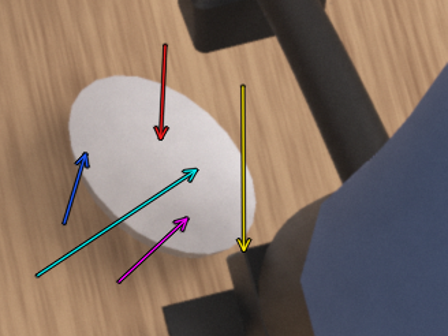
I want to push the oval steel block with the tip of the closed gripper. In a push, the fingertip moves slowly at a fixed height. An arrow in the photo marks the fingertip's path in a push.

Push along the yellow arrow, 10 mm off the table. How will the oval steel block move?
It slides, and turns clockwise by about 15° (seen from above).
